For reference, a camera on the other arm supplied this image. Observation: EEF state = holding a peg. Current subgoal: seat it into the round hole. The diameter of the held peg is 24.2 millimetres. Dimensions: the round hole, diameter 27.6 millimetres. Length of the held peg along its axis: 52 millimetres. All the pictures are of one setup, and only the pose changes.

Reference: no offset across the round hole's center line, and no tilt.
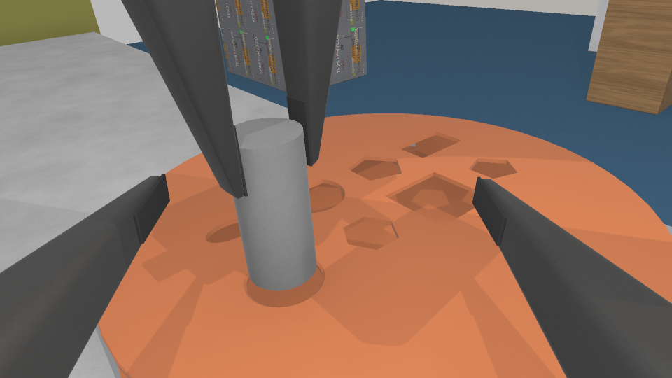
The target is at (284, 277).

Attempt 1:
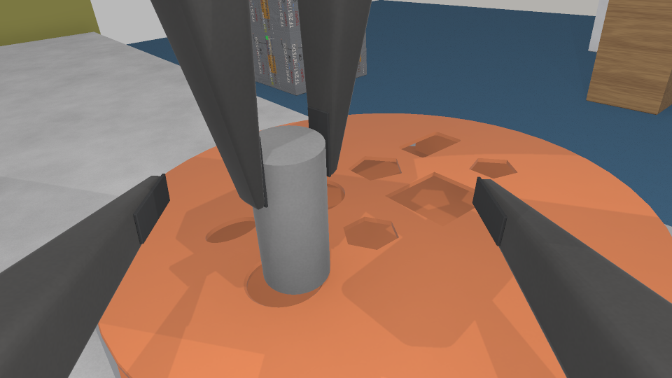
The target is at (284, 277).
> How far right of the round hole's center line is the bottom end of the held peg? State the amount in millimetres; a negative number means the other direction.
+4.8
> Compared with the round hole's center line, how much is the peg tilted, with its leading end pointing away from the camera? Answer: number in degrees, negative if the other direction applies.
+5.6

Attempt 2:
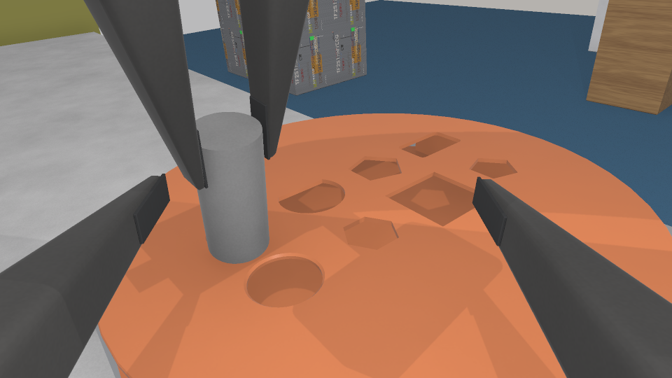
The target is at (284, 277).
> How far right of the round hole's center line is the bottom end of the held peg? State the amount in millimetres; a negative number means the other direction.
-14.3
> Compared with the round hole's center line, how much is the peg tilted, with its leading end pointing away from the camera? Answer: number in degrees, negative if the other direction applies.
+10.4

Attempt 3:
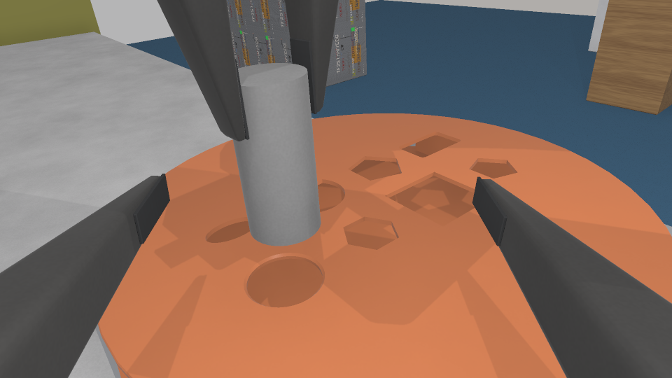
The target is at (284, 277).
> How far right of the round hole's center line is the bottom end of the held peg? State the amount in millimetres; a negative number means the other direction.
+3.0
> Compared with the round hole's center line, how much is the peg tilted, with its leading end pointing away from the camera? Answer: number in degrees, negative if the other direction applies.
0.0

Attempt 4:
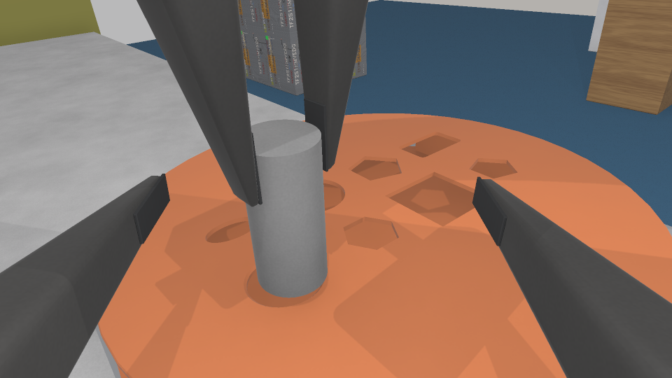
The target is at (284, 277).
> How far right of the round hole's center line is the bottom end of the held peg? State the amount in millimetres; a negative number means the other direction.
+3.2
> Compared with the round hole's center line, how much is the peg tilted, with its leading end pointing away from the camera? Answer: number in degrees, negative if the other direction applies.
+3.1

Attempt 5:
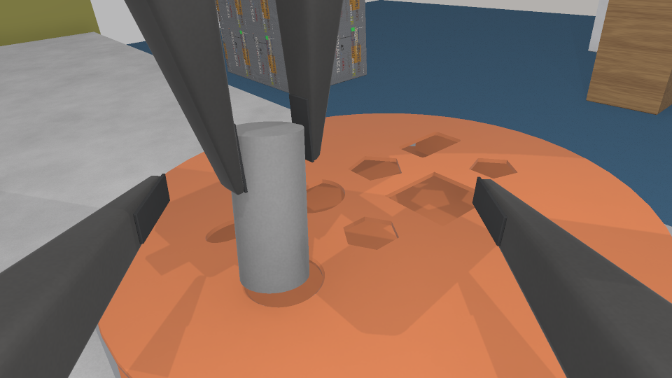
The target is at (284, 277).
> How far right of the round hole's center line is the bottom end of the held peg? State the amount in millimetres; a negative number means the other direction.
-3.1
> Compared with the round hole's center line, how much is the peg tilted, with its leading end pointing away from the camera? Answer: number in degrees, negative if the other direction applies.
-9.7

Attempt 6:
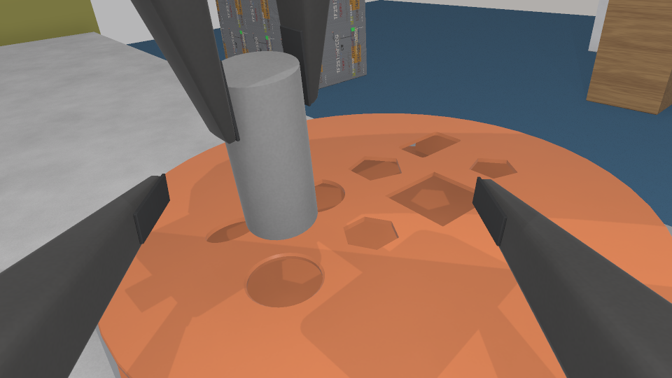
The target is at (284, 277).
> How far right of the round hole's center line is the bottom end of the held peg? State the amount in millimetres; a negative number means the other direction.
+2.2
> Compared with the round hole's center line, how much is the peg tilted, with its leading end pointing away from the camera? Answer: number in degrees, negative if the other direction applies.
+7.8

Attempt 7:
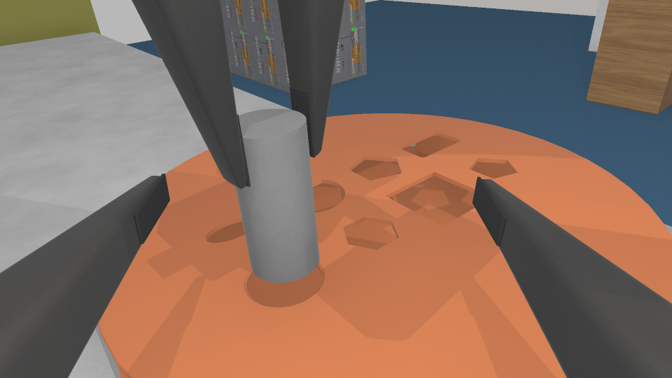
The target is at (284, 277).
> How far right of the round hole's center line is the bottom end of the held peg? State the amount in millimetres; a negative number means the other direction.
+1.3
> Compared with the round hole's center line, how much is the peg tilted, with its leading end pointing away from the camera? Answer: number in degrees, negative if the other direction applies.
-0.2
